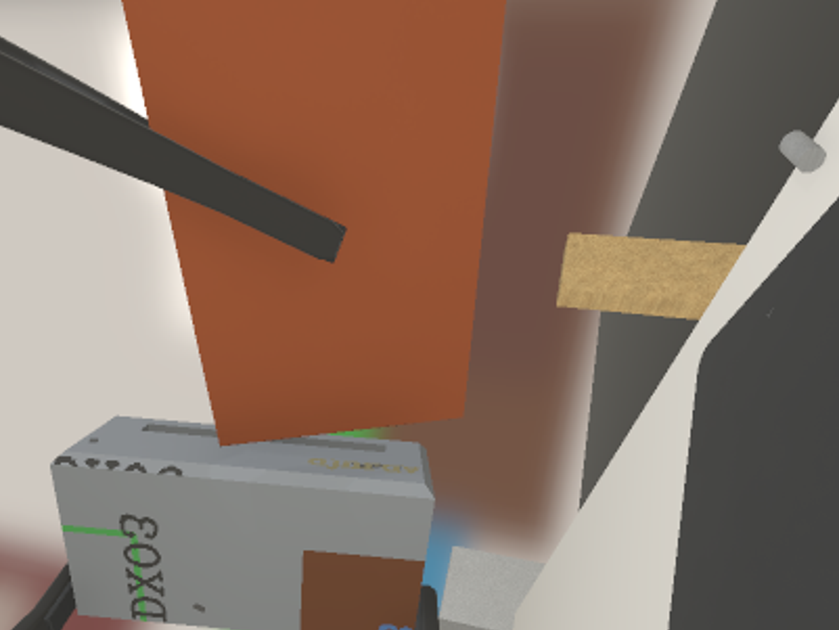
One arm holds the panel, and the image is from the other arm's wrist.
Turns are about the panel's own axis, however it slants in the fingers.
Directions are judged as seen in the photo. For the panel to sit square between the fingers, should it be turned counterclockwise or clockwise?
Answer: Clockwise

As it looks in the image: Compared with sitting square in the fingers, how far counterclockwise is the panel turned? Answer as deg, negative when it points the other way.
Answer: 13

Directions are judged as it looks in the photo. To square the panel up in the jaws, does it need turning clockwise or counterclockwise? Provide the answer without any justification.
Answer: Clockwise

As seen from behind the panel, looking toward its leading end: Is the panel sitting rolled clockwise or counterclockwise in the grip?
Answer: Counterclockwise
